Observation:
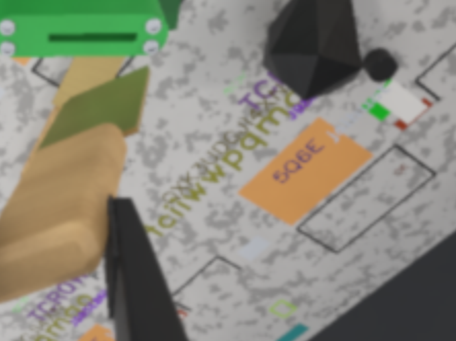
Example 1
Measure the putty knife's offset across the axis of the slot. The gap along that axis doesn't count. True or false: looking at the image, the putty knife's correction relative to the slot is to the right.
False

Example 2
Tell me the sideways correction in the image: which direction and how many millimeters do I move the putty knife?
Left, 2.0 mm

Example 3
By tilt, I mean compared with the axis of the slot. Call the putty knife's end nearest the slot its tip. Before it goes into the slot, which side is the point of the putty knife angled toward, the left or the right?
It's angled toward the right.

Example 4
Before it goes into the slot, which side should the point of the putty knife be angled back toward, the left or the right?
It should be angled back toward the left.

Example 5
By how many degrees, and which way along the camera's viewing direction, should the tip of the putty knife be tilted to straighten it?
20° toward the camera

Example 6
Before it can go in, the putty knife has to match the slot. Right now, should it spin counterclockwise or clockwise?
clockwise

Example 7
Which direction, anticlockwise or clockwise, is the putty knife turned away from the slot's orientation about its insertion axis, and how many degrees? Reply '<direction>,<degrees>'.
anticlockwise,27

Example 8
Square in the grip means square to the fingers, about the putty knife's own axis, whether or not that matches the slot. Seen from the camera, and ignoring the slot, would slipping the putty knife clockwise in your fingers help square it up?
Yes

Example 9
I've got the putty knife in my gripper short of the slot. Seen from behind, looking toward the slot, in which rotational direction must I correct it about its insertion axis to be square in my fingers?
Clockwise
